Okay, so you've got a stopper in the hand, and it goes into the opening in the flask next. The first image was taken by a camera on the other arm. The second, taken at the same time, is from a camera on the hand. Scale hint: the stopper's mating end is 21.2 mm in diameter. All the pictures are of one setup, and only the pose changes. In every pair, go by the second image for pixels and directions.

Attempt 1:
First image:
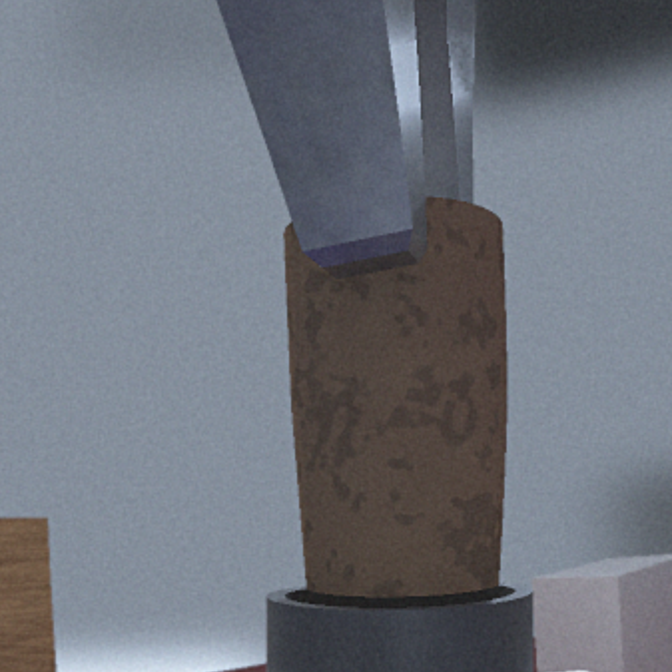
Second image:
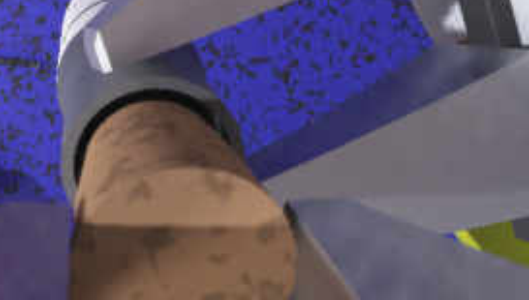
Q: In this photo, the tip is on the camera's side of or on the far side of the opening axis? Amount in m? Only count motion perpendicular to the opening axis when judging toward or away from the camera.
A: 0.000 m
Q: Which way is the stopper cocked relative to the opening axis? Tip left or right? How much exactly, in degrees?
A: 0.1° left
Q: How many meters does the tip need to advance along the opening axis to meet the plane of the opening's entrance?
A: 0.001 m

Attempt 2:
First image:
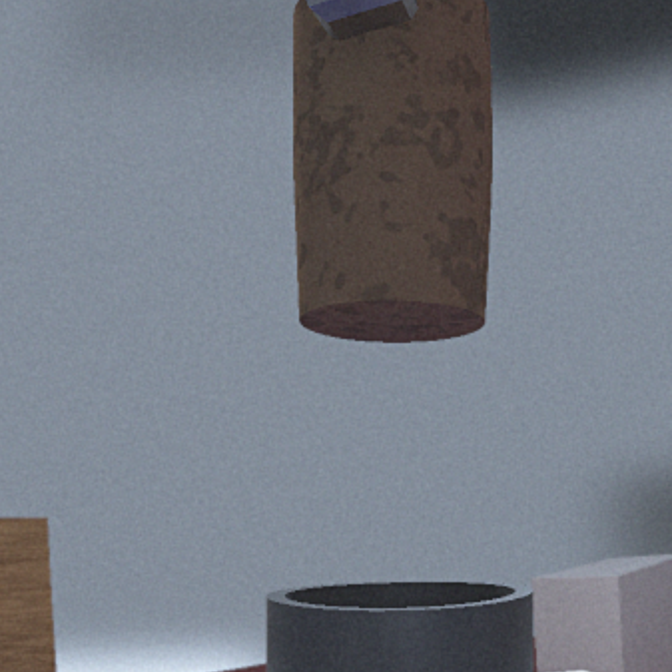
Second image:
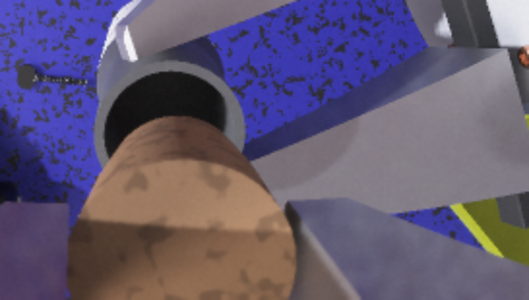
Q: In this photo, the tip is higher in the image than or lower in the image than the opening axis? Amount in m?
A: 0.000 m
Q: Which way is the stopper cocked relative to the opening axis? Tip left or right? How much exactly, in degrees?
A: 1.8° right
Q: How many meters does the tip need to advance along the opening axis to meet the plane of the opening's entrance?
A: 0.027 m

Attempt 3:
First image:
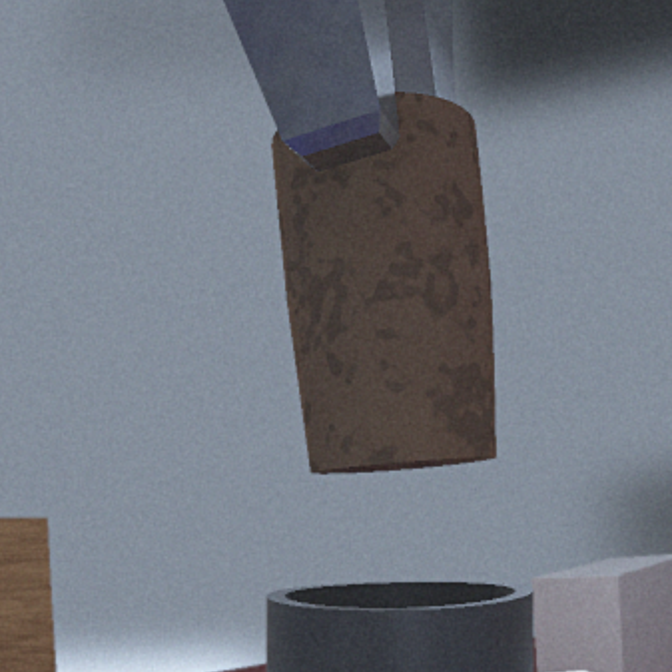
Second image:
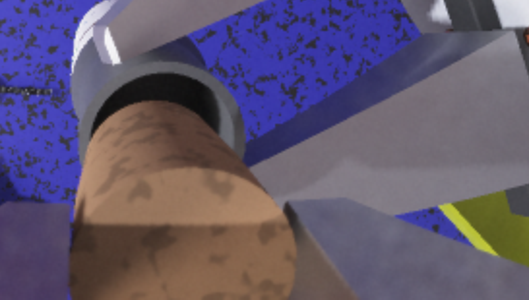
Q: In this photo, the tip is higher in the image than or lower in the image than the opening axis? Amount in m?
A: 0.000 m
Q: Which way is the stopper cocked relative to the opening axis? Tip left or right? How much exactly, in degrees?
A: 0.5° left
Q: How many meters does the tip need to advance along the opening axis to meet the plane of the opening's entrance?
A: 0.012 m

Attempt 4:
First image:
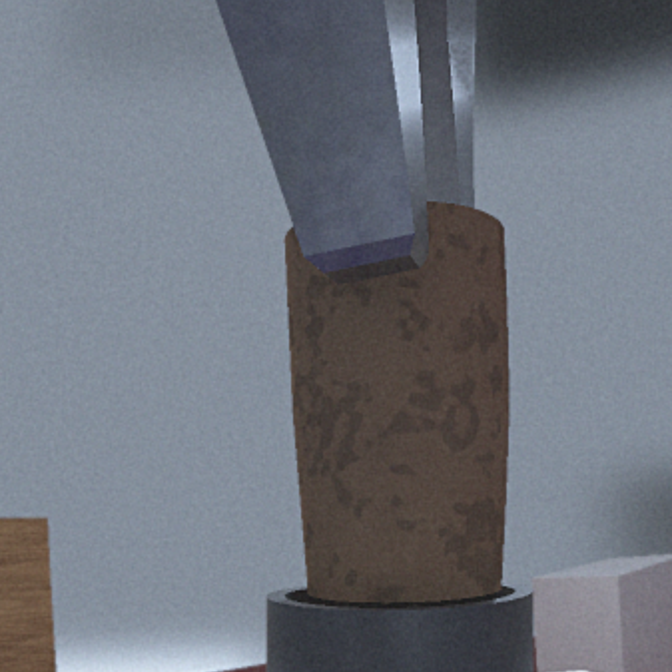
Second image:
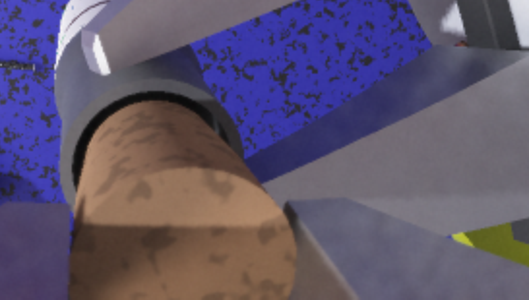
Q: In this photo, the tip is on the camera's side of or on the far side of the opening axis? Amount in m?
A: 0.000 m
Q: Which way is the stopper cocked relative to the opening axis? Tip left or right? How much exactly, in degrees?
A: 0.3° right
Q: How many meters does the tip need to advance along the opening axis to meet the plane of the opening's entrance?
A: 0.000 m

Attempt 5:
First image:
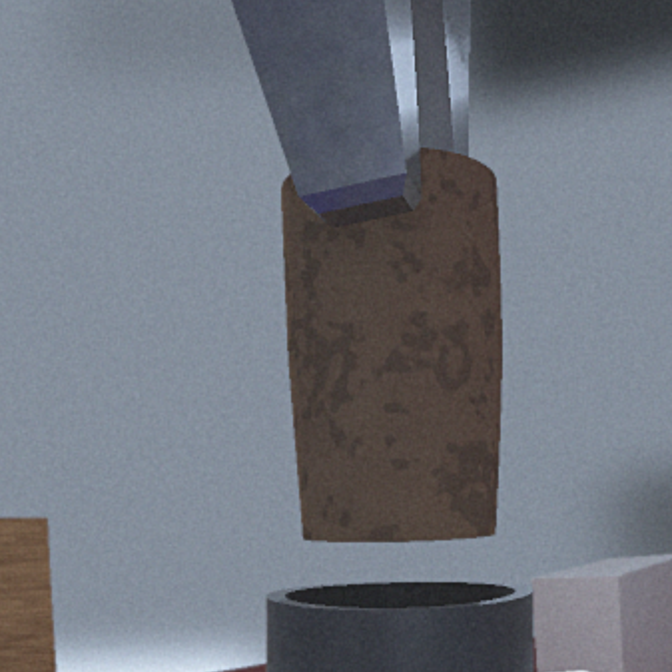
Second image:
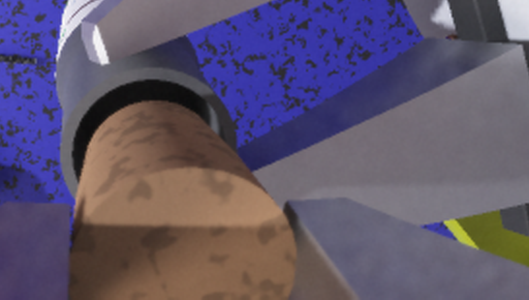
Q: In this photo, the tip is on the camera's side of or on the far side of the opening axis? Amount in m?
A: 0.000 m
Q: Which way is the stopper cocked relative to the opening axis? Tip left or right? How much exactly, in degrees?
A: 0.0°
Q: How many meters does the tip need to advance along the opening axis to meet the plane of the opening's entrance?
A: 0.005 m

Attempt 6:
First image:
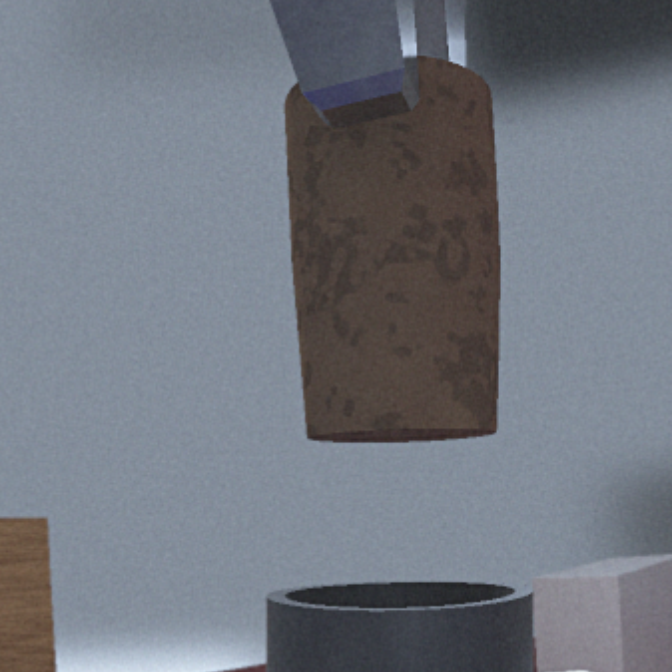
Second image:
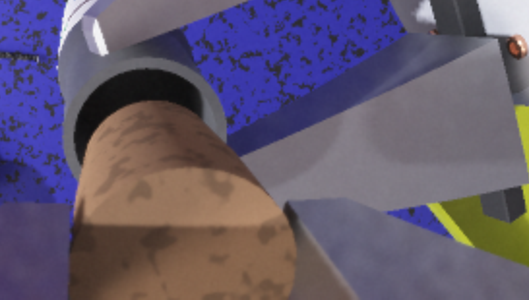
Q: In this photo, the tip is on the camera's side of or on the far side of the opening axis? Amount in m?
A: 0.000 m
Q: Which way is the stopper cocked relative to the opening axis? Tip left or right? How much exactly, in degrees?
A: 0.2° left
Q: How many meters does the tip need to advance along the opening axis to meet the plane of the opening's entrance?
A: 0.015 m
